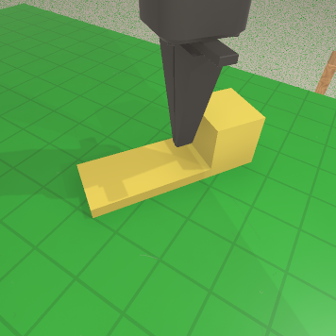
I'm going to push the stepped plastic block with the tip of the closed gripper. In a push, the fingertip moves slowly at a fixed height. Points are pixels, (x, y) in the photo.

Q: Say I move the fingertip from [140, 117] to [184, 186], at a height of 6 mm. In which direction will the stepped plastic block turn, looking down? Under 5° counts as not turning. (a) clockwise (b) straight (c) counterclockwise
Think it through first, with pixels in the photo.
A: In the photo, it goes mostly down.
The center of mass is at [198, 142]. Projected to the push's height, it's at [197, 153].
The push's line passes left of the center of mass.
Pushing down, left of the center of mass, turns it counterclockwise.
Answer: c
